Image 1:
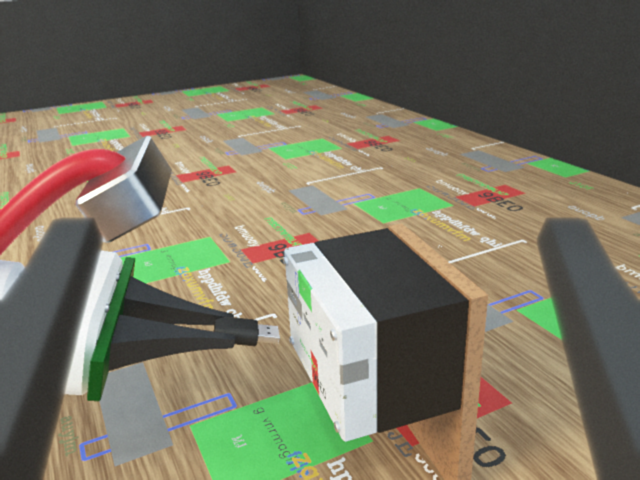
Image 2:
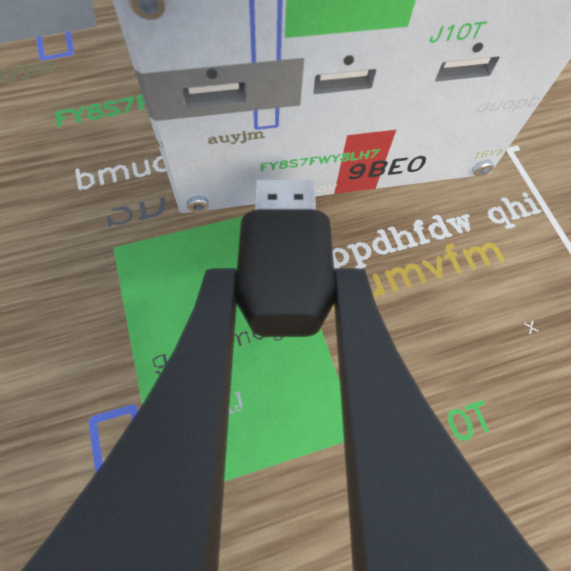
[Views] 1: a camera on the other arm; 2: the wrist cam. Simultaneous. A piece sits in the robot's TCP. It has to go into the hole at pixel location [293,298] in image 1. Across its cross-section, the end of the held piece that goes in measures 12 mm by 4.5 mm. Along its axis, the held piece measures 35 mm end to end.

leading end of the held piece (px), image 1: [278, 335]
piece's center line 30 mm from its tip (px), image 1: [224, 329]
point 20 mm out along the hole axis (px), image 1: [259, 305]
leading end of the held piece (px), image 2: [285, 187]
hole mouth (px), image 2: [214, 95]
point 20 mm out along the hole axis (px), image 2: [227, 178]
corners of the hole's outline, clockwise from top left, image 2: [180, 88], [246, 81], [247, 101], [184, 108]
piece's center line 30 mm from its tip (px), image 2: [285, 299]
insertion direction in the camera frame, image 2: [-0.17, -0.90, 0.39]
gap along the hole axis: 13.5 mm
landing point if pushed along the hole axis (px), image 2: [275, 138]
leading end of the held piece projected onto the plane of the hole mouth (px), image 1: [300, 329]
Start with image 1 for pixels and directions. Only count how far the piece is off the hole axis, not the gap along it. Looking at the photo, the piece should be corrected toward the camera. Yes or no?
No
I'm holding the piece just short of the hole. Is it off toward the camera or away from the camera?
It's off toward the camera.
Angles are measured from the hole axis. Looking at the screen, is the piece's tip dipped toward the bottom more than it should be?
Yes
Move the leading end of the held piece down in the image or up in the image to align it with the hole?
up
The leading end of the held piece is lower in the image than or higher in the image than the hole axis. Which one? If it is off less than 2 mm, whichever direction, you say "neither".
lower
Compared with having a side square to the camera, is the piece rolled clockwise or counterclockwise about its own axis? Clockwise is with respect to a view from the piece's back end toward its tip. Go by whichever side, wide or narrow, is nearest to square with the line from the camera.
clockwise
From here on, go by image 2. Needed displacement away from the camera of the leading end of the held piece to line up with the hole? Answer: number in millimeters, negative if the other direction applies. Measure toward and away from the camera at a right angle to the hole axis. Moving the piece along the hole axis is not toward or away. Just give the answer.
-15.1
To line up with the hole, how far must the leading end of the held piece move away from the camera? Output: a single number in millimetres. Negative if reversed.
-15.1
